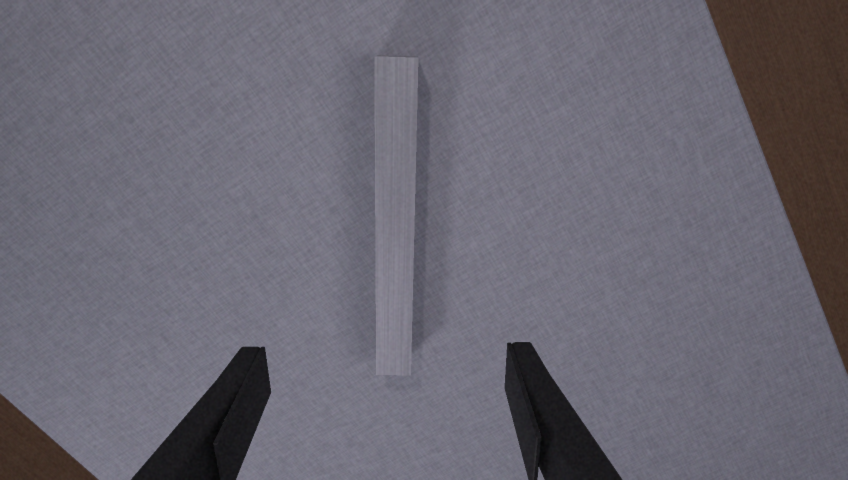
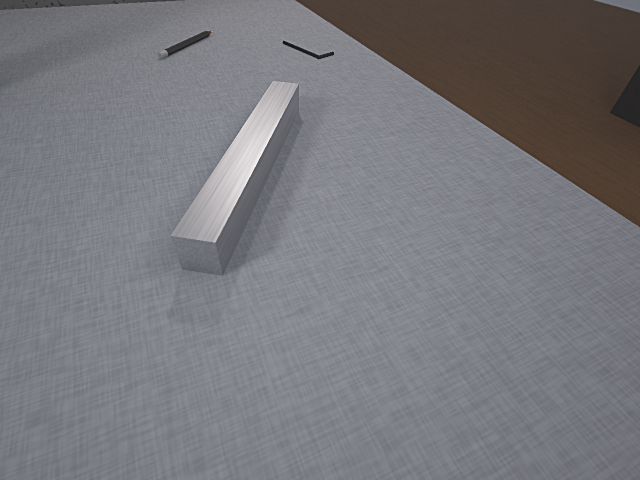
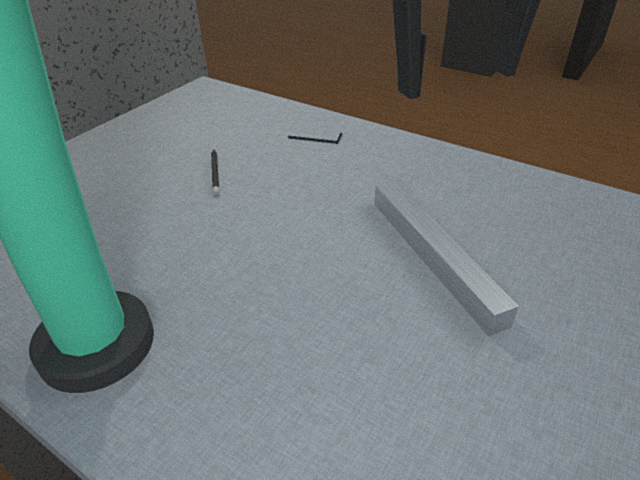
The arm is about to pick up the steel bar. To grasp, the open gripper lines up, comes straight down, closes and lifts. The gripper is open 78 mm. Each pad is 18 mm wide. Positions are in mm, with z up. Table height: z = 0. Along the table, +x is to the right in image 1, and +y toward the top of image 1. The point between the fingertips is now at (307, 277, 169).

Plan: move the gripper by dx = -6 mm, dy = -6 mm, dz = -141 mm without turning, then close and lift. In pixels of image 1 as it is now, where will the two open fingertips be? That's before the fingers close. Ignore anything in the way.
(323, 235) and (455, 233)

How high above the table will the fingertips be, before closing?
28 mm

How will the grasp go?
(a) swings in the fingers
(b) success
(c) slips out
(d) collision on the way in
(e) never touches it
e
